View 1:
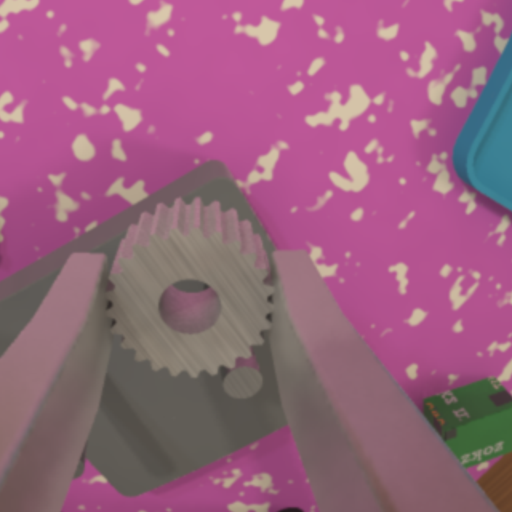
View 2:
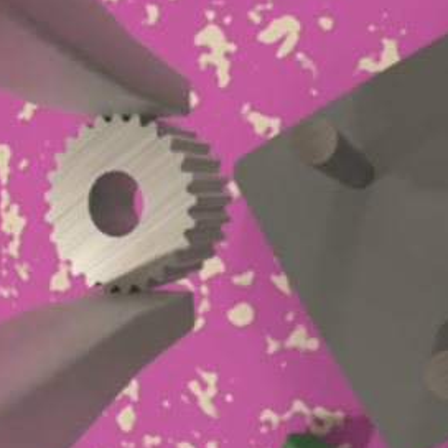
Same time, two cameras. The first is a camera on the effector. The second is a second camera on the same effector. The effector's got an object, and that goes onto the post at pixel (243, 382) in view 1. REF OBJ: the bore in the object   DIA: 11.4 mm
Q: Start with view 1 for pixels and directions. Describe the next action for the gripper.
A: Swing the object's back end 5 degrees to the right, pivoting on its leading end. Shift the object 5.3 mm to the right and 32.3 mm further from the camera. Then push it straight on.
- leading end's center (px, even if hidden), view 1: [191, 268]
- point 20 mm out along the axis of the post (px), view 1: [257, 436]
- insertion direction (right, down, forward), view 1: [-0.08, -0.17, 0.98]
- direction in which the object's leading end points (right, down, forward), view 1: [0.01, -0.17, 0.98]
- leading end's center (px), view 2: [159, 202]
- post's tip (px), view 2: [313, 140]
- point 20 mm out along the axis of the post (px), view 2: [284, 118]
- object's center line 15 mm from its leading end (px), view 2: [120, 203]
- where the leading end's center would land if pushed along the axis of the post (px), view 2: [162, 202]
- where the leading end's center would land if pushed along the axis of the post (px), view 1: [191, 265]
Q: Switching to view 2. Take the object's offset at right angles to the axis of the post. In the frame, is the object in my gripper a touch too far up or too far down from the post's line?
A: down
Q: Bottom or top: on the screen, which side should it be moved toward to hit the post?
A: top
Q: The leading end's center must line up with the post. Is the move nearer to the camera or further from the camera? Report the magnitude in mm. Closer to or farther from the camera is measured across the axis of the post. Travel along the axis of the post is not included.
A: nearer, 25.3 mm
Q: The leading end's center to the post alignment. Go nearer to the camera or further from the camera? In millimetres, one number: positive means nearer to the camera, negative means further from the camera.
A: 25.3
